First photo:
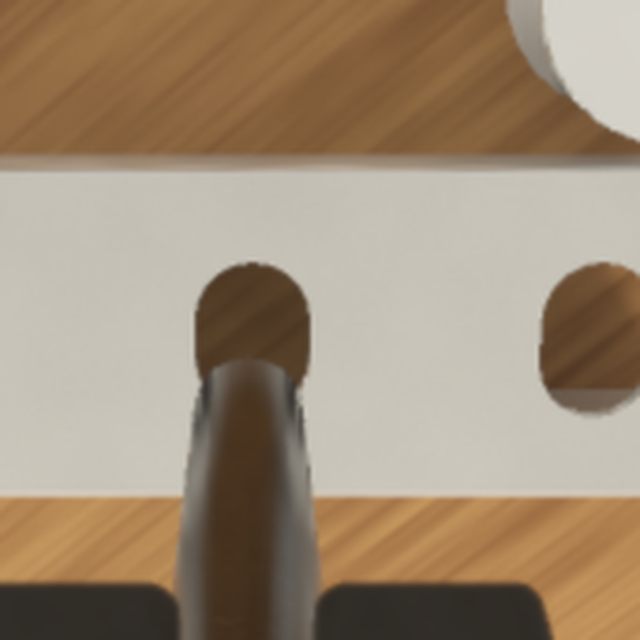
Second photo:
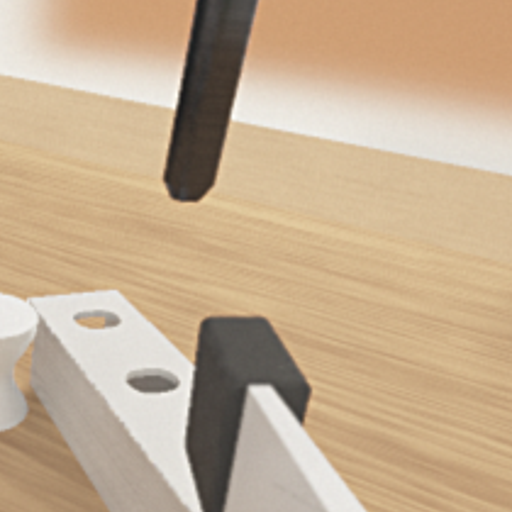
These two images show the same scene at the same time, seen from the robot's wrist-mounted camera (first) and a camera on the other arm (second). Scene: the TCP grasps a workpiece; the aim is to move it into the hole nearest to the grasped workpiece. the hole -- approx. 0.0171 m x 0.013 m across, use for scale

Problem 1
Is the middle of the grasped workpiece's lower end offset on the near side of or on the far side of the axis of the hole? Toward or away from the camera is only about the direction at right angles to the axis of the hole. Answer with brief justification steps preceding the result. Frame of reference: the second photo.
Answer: Leading end at [185, 198], hole at [152, 380]
Gap along the axis ≈ 54.5 mm
Pushed straight in, it lands at [146, 382]
Its miss has a component of 3.4 px to the near side
Scale that way ≈ 1.81 px/mm
Offset = 3.4 / 1.81 = 1.9 mm
=> Near side

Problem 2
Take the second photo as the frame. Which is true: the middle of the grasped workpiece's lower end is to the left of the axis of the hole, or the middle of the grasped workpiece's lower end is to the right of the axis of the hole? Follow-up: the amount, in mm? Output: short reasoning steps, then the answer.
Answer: Leading end at [185, 198], hole at [152, 380]
Gap along the axis ≈ 54.5 mm
Pushed straight in, it lands at [146, 382]
Its miss has a component of 5.9 px left
Scale that way ≈ 3.4 px/mm
Offset = 5.9 / 3.4 = 1.7 mm
=> 1.7 mm left

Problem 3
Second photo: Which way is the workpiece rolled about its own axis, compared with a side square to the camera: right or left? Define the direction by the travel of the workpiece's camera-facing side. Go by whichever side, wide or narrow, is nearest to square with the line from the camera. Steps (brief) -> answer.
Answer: Across its leading end, its midline runs from [171, 199] to [198, 198]
Square to the camera, that would run from [168, 195] to [201, 201]
So it's rolled about 36° right
=> Right

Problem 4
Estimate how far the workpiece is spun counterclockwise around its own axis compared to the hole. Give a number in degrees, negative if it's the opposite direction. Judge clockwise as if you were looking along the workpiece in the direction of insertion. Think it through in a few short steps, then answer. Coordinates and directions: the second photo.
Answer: Across its leading end, its midline runs from [171, 199] to [198, 198]
Matched to the hole, that would run from [171, 199] to [198, 198]
So it's rolled about 0°
=> 0

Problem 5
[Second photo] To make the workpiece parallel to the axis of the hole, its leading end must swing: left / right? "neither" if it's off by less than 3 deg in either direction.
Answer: neither
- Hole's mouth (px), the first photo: [252, 341]
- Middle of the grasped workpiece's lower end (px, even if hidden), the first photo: [248, 428]
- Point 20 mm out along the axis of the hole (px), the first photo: [253, 377]
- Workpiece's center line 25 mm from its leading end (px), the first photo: [248, 503]
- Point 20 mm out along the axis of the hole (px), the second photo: [165, 321]
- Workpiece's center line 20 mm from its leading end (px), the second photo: [204, 109]
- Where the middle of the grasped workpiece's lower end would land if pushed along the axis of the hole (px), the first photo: [248, 318]

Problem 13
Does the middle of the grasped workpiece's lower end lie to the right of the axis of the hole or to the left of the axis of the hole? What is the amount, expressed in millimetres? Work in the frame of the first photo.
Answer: 0.5 mm left

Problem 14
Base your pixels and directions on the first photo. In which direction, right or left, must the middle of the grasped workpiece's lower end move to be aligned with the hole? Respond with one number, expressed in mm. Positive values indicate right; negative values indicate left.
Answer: 0.5
